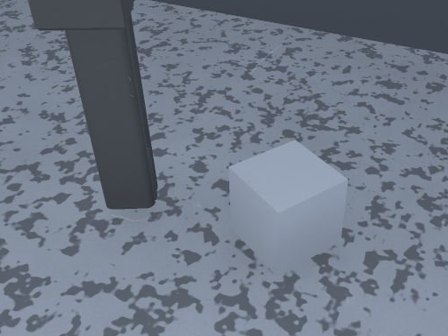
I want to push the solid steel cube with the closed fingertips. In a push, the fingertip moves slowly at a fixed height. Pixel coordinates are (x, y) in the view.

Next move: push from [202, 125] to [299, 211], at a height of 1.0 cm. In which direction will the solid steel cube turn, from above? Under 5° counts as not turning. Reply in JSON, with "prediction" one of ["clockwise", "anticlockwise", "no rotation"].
{"prediction": "clockwise"}
